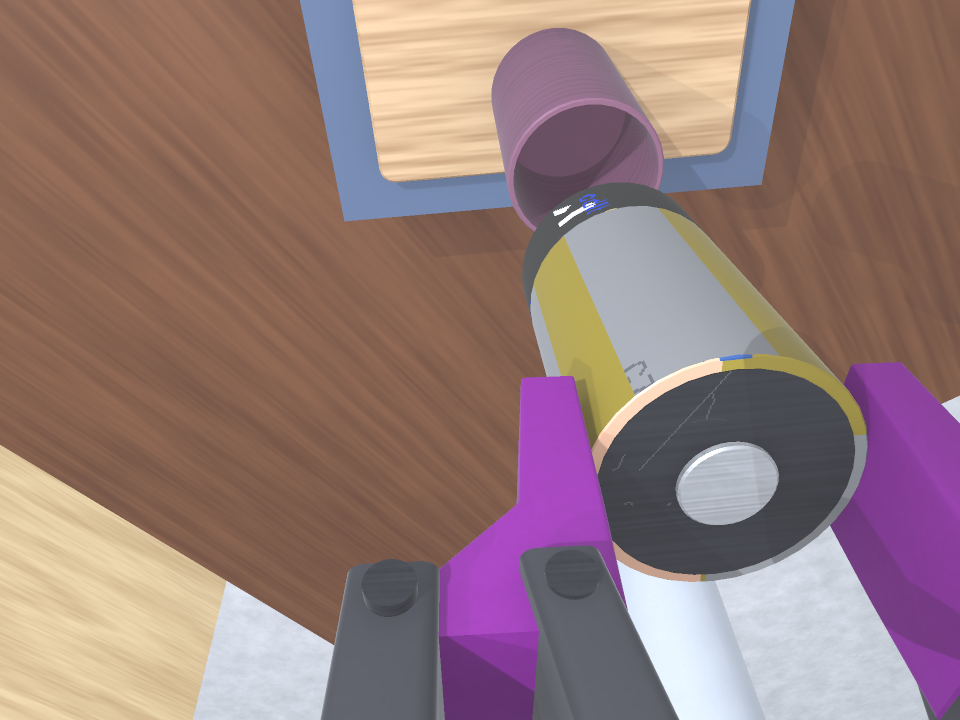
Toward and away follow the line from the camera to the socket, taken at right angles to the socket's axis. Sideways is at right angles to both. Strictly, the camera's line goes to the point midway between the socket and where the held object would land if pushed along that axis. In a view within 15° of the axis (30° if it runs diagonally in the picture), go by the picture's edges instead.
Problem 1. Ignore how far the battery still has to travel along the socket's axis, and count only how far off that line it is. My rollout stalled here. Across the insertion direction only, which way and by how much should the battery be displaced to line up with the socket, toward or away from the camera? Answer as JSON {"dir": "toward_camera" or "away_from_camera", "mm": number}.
{"dir": "away_from_camera", "mm": 3.8}

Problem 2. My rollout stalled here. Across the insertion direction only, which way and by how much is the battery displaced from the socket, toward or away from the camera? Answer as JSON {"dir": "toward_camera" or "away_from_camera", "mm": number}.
{"dir": "toward_camera", "mm": 3.8}

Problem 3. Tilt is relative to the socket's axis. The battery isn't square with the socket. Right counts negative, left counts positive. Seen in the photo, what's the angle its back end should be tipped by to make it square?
3.7°

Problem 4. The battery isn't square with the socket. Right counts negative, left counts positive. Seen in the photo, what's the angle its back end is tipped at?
-3.7°

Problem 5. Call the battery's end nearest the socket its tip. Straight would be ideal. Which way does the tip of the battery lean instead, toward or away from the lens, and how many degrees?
Away from the lens, 7.5°

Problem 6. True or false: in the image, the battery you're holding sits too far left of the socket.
True

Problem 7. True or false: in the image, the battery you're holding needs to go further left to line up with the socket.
False
